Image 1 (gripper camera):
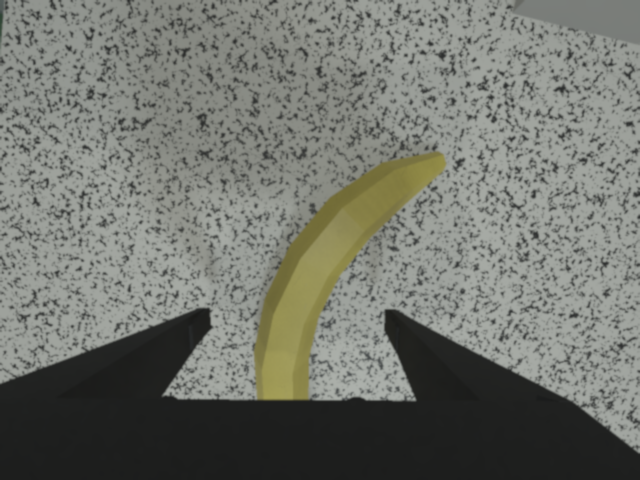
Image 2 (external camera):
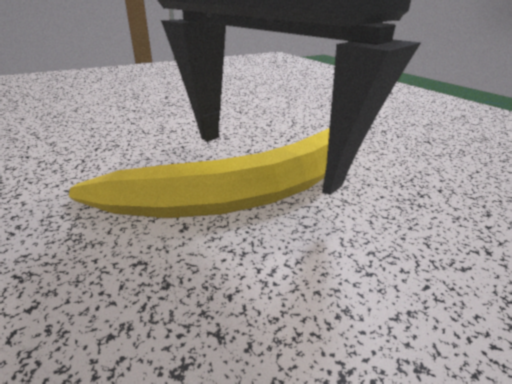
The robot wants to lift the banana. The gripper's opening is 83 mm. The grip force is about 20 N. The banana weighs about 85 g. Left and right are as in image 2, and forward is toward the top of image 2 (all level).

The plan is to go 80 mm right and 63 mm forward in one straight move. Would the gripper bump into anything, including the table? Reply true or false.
false
